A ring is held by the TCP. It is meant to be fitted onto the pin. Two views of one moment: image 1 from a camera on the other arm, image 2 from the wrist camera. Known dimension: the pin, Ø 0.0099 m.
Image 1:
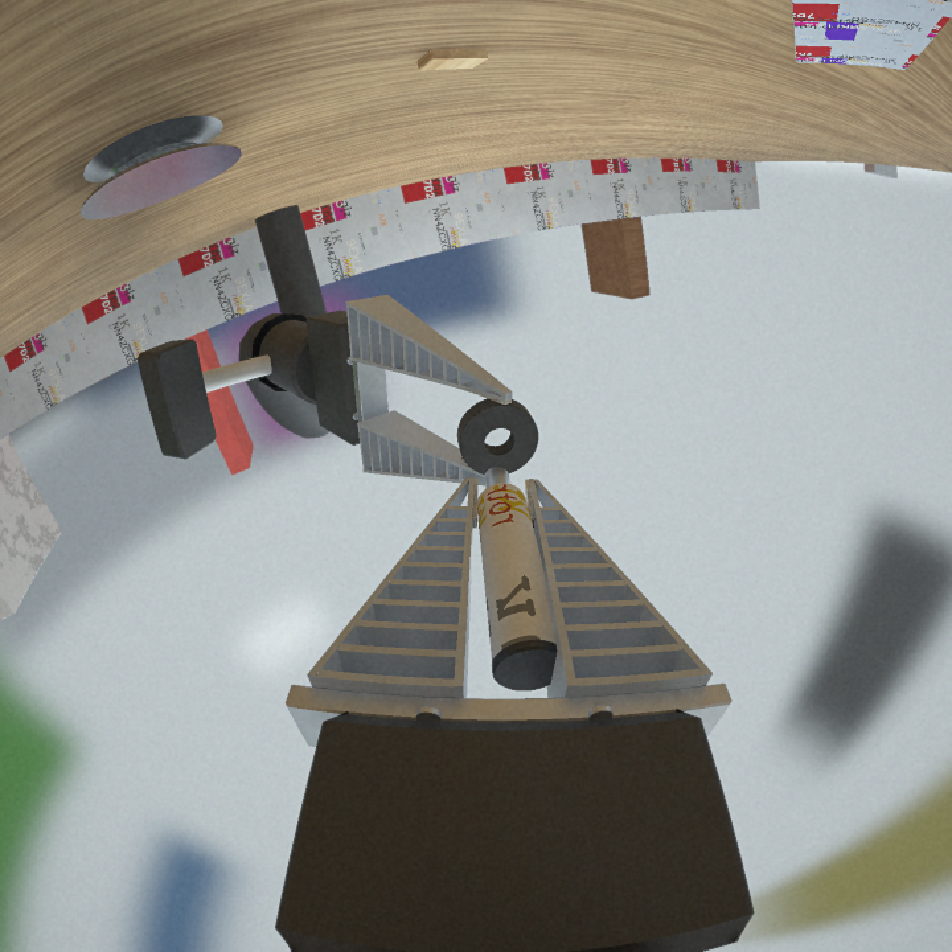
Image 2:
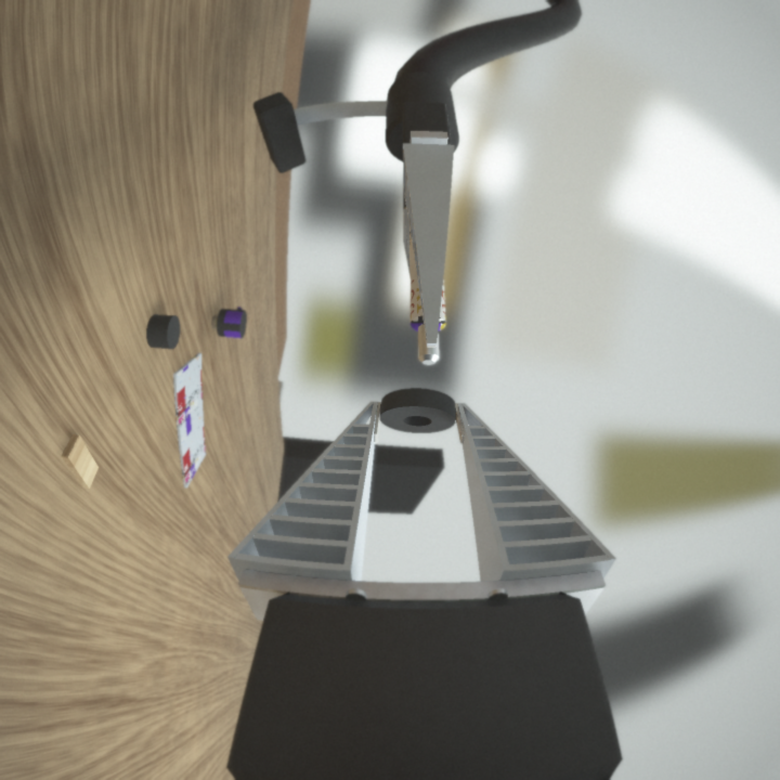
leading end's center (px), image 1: x=499, y=442
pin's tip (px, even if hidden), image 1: x=496, y=475
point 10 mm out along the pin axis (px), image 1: x=494, y=463
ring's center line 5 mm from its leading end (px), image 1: x=497, y=436
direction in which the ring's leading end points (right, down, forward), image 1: [0.15, 0.53, -0.83]
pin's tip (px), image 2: x=428, y=362
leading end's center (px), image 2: x=418, y=403
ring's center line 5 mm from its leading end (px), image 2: x=417, y=413
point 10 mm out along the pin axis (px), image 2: x=429, y=382
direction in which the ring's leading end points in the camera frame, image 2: [0.07, -0.90, 0.42]
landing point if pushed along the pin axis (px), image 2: x=418, y=364
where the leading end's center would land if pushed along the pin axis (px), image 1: x=504, y=464
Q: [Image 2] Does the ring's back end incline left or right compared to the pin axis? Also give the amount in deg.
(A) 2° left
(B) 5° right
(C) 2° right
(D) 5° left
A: A
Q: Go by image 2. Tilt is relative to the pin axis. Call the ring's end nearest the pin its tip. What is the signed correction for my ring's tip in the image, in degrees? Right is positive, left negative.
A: -2°
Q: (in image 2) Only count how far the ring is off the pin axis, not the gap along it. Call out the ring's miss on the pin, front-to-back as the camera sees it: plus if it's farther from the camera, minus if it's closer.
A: +2.8 mm
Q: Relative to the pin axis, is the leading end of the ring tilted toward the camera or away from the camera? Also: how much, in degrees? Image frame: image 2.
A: away, 6°
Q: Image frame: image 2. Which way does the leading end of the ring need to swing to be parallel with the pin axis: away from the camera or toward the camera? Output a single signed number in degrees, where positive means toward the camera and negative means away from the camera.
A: 6
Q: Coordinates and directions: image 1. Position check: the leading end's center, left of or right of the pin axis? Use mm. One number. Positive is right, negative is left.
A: 4.0
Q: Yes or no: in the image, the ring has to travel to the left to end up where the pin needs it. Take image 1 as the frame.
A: Yes
